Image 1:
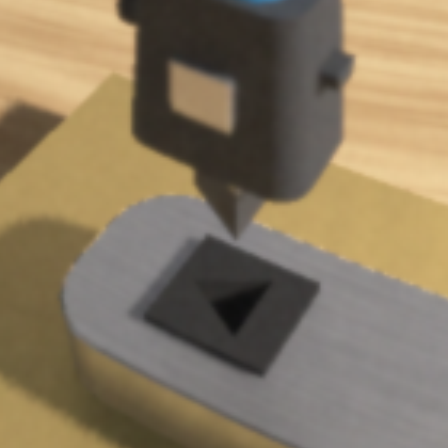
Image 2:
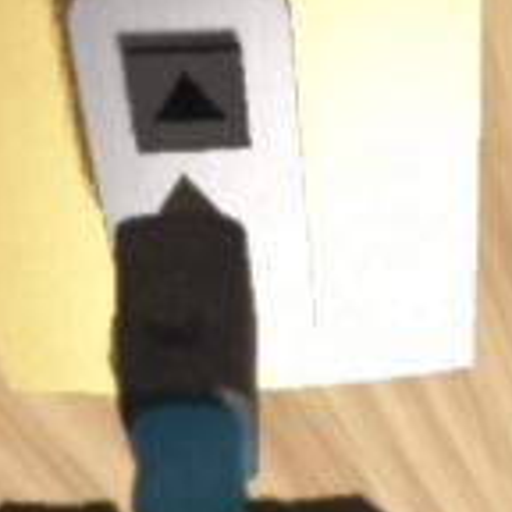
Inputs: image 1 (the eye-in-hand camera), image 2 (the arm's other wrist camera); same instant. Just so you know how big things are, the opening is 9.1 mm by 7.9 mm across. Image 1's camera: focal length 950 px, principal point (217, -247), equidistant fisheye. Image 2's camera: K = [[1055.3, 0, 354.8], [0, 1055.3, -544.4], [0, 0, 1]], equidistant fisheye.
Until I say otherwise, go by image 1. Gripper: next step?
It's lined up and straight, so slide it straight in.
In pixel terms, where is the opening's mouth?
(233, 299)
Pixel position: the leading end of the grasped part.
(235, 206)
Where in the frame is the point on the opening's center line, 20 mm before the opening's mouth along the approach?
(236, 192)
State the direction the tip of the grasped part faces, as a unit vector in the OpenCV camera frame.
[0.00, 0.91, 0.42]
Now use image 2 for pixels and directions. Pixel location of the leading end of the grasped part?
(187, 203)
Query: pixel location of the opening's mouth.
(188, 104)
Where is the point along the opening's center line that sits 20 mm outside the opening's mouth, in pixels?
(187, 217)
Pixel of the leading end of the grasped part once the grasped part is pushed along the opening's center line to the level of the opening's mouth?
(188, 104)
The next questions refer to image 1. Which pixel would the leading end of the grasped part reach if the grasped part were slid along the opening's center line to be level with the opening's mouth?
(233, 299)
